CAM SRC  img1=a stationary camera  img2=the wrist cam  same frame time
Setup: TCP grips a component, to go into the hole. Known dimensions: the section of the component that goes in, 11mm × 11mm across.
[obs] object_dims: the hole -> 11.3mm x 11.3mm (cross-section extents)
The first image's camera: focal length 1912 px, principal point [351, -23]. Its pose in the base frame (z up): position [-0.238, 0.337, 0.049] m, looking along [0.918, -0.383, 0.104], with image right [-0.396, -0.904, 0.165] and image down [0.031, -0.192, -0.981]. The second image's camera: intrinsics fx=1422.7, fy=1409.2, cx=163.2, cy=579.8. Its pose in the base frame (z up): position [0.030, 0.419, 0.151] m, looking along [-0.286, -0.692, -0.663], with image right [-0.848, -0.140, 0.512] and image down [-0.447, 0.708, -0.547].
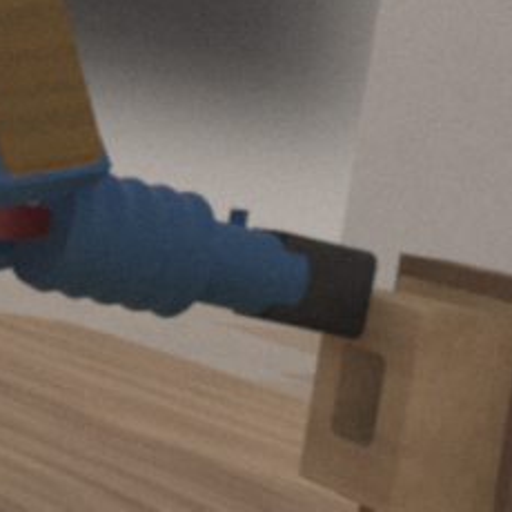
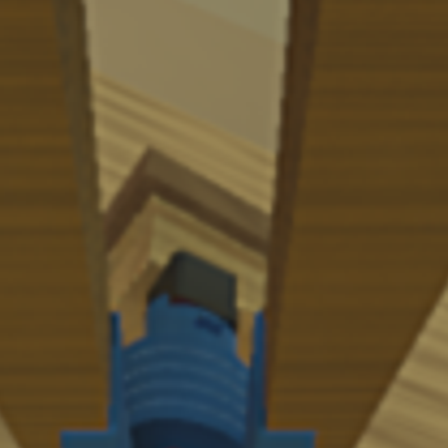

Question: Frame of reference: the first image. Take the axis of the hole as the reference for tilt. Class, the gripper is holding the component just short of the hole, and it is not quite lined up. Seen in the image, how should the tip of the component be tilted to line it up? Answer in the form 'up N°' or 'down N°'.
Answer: up 4°
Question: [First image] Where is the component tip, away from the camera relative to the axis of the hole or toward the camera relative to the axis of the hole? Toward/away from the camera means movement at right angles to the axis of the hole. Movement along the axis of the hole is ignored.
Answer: Away
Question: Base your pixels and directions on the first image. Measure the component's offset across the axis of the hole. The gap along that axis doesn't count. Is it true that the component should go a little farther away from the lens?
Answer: No
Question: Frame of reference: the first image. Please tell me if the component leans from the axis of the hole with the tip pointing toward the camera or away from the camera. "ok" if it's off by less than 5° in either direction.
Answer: ok
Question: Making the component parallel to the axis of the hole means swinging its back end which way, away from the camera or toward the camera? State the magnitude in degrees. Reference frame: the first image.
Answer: Away, 1°
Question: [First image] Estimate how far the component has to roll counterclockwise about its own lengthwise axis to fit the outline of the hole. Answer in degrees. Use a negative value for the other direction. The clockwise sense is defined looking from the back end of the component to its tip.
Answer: -3
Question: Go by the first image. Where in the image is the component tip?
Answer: [350, 294]
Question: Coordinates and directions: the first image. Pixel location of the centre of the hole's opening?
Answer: [357, 394]
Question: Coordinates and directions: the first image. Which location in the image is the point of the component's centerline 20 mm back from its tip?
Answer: [210, 262]
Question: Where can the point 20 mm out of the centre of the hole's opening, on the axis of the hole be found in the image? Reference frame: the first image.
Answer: [211, 378]
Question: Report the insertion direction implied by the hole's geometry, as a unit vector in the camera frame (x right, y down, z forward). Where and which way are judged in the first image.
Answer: [0.87, 0.19, 0.45]
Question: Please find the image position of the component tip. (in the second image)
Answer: [191, 287]
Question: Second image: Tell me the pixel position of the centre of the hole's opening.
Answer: [177, 347]
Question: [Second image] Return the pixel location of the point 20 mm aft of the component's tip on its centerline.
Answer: [190, 364]
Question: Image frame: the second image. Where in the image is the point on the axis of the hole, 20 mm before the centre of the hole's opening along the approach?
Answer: [168, 431]
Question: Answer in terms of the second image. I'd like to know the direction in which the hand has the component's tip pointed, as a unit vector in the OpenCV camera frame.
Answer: [0.02, -0.70, 0.71]
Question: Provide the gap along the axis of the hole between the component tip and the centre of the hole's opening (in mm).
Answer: 0.8 mm
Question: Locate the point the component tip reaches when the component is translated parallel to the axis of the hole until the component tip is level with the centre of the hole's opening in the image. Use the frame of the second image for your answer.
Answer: [191, 283]
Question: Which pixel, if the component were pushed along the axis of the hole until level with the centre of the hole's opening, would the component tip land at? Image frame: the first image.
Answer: [356, 294]
